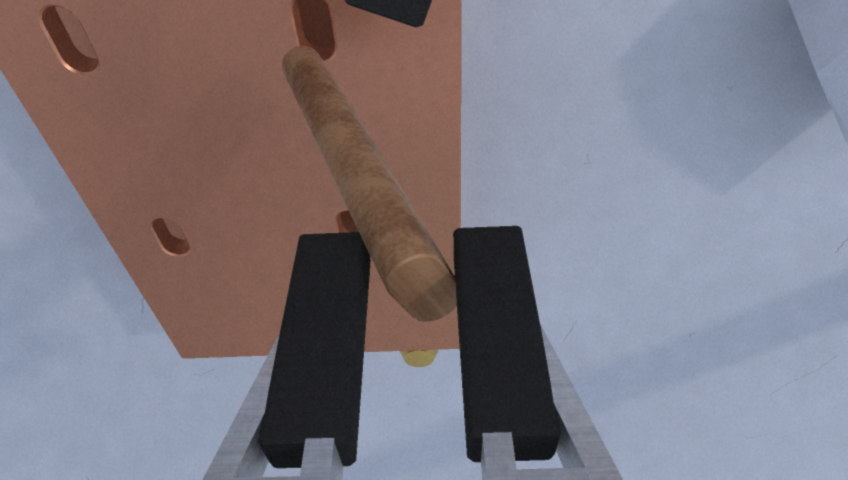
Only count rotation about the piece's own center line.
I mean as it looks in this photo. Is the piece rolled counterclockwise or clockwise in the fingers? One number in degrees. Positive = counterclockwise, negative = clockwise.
23

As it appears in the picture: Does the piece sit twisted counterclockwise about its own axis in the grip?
yes

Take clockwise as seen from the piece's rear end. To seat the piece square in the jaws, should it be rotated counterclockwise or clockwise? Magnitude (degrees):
23 degrees clockwise

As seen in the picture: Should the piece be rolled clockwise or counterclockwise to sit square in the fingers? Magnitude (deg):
23 degrees clockwise
